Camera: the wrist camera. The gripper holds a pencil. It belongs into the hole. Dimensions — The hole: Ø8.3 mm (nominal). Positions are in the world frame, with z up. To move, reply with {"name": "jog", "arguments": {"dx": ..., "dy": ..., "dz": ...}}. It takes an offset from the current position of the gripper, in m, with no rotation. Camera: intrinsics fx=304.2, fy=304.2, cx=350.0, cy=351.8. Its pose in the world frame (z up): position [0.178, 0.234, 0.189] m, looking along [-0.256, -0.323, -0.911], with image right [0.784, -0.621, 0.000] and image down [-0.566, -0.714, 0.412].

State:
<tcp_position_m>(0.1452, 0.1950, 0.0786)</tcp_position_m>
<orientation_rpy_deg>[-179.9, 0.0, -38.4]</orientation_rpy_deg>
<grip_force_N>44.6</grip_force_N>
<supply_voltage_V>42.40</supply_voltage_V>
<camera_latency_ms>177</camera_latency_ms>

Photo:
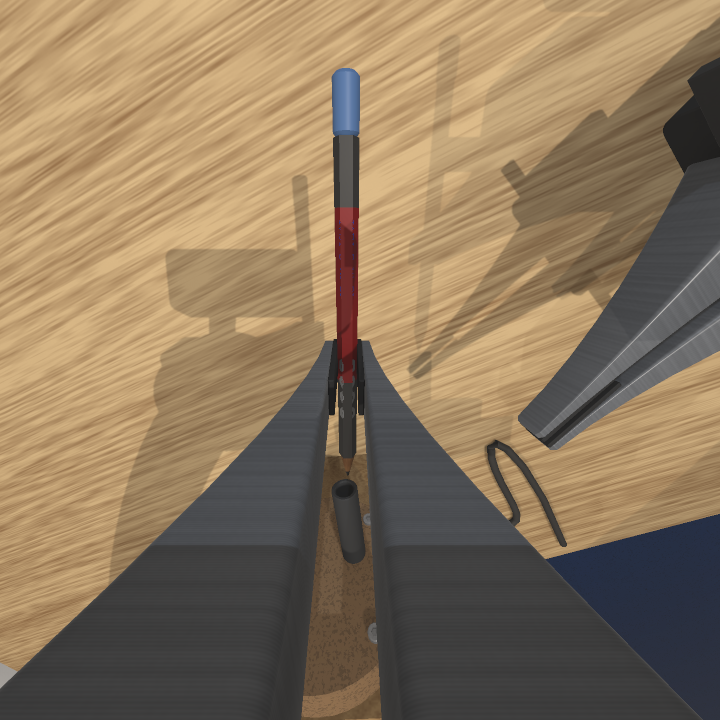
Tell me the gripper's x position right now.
0.1452
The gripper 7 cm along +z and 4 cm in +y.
{"name": "jog", "arguments": {"dx": 0.0000, "dy": 0.0400, "dz": 0.0700}}
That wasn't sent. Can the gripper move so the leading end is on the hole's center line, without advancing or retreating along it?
{"name": "jog", "arguments": {"dx": -0.0016, "dy": 0.0010, "dz": 0.0049}}
